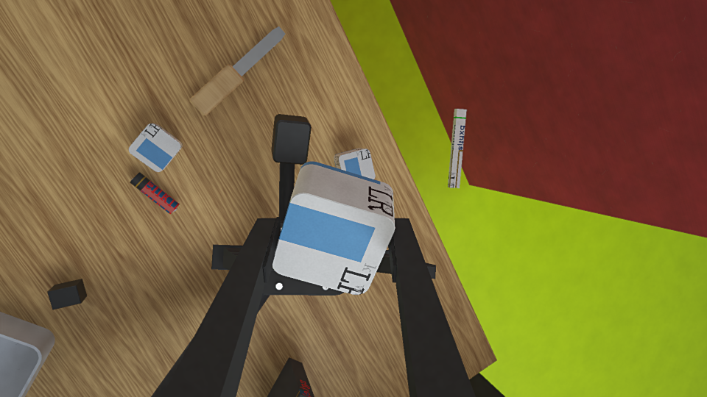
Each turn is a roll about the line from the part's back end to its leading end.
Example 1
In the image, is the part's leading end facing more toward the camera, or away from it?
Away
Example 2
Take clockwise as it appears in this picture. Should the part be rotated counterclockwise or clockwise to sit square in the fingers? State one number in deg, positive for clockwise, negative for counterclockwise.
-18
